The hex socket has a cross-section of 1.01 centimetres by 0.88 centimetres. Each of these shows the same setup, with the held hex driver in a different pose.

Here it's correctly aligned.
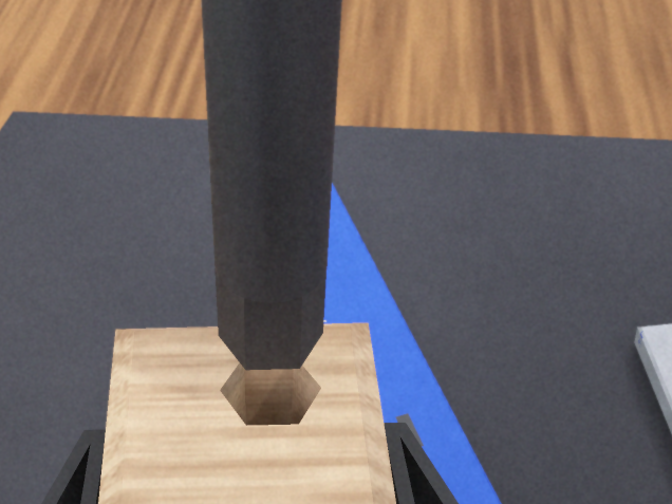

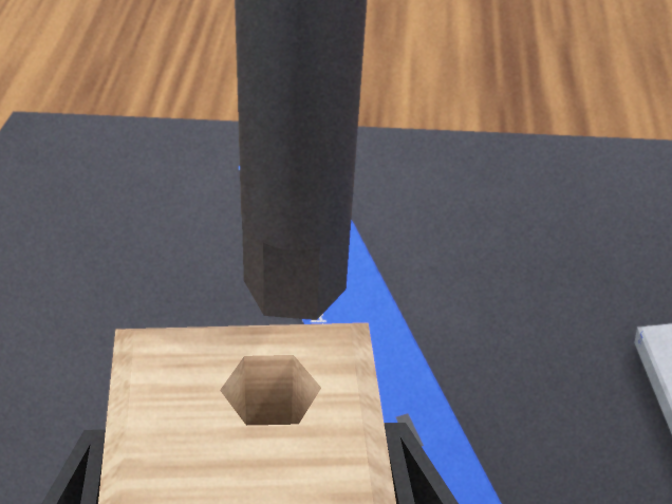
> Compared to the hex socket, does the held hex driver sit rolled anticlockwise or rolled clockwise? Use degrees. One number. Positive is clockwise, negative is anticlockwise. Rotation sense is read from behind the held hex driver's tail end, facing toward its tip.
9
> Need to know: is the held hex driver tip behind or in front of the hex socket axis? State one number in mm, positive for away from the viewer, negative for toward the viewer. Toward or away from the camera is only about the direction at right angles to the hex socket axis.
4.7
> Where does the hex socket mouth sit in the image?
(270,389)
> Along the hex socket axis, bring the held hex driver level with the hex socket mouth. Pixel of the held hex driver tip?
(292,353)

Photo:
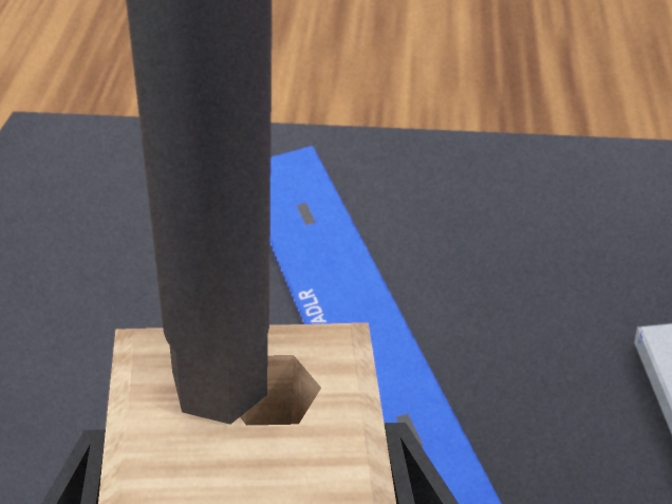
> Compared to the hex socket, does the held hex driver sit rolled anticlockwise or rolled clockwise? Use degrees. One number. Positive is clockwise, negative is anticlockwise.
18
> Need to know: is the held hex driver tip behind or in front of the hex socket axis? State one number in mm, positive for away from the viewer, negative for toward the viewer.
0.1
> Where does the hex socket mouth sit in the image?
(270,389)
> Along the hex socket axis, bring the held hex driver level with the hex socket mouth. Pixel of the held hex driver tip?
(219,389)

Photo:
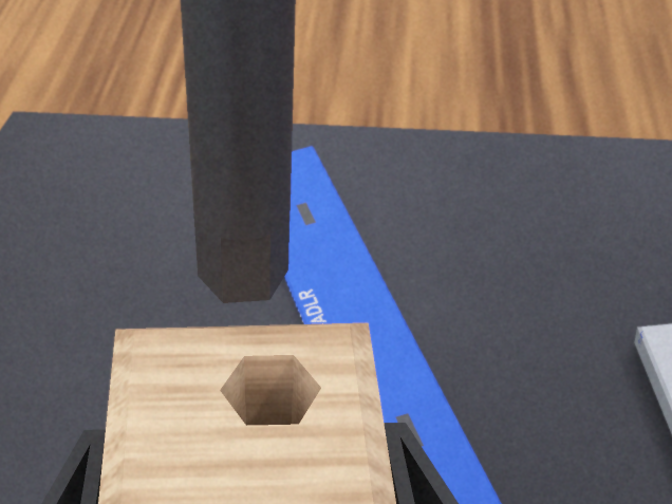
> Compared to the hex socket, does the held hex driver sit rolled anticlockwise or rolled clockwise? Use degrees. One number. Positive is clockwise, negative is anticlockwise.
-3
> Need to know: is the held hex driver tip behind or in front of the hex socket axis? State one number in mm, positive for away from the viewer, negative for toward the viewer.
13.9
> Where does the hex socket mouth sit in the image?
(270,389)
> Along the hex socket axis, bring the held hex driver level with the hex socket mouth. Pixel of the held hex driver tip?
(243,289)

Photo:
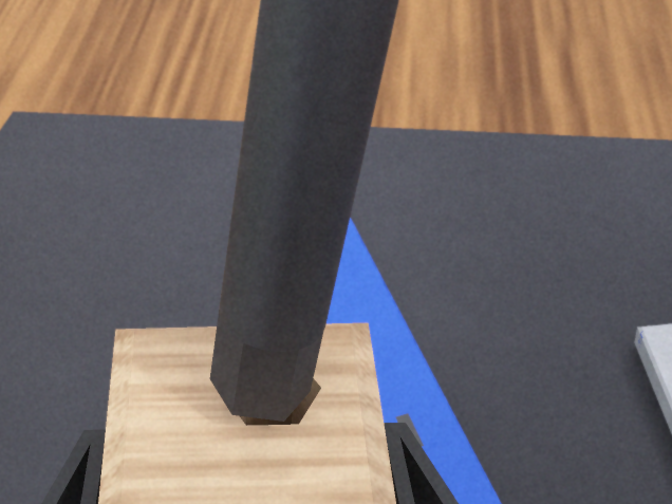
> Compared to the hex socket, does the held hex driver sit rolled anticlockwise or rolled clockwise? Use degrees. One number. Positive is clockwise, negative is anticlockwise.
5
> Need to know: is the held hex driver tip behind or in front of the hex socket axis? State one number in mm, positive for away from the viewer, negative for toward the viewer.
-1.2
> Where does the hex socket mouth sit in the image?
(270,389)
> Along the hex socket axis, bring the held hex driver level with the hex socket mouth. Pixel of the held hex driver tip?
(259,398)

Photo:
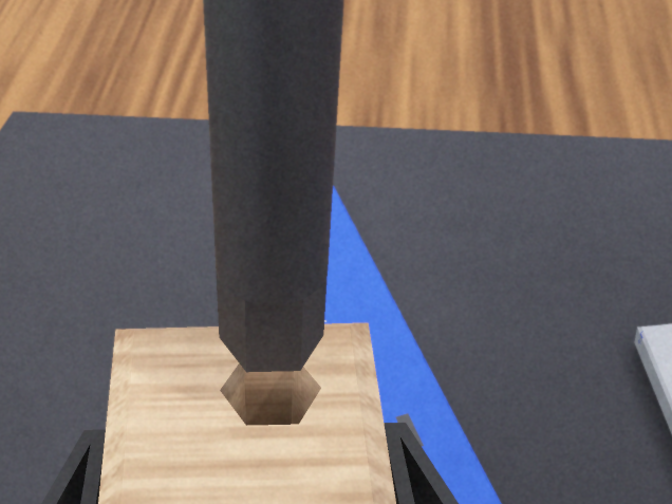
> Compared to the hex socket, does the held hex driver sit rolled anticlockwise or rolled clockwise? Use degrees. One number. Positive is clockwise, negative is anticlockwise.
0
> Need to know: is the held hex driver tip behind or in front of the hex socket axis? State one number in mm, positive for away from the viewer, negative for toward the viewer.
0.0
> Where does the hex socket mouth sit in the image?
(270,389)
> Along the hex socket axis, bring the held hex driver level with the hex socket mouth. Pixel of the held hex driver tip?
(271,388)

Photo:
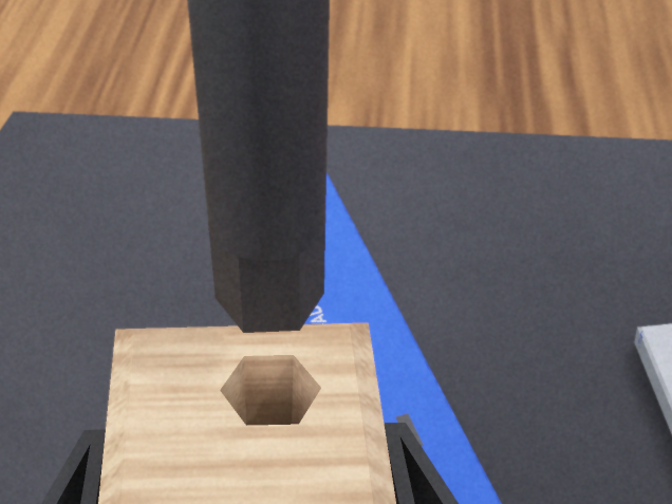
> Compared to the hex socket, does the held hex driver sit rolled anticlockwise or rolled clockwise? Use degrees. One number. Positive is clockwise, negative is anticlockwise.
0
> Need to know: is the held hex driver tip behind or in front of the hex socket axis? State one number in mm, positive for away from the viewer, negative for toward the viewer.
-0.1
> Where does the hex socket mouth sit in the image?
(270,389)
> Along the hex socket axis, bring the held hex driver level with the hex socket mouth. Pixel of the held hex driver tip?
(269,389)

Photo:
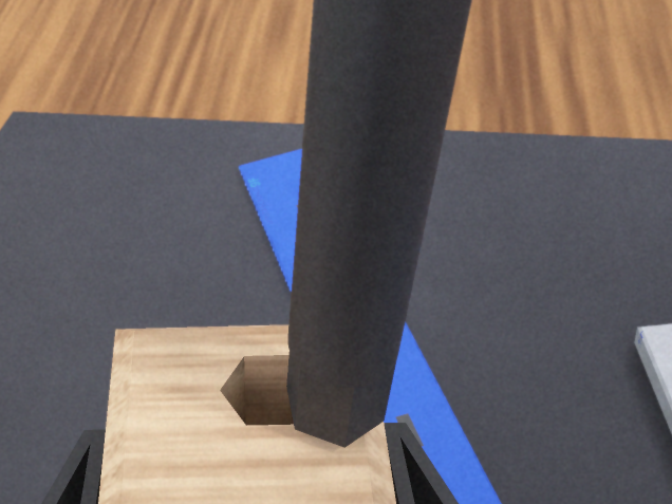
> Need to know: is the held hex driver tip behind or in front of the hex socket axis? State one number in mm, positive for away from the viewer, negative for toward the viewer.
-2.8
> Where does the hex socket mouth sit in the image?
(270,389)
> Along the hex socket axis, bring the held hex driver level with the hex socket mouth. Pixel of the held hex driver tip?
(333,415)
